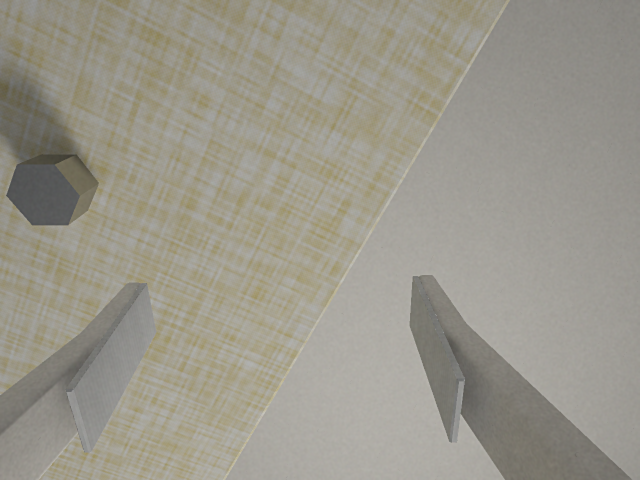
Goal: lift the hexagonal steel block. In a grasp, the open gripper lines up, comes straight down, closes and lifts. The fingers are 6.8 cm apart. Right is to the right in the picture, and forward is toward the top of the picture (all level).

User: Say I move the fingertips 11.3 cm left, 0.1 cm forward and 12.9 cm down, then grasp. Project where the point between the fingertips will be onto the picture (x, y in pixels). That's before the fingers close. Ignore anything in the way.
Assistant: [78, 173]

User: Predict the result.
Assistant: It's held firmly, and lifts cleanly.
